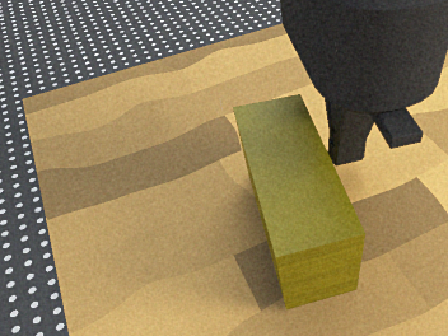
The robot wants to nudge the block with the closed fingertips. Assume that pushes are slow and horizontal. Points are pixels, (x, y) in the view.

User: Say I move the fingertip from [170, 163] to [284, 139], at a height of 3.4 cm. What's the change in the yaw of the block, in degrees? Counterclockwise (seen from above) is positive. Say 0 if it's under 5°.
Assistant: -30
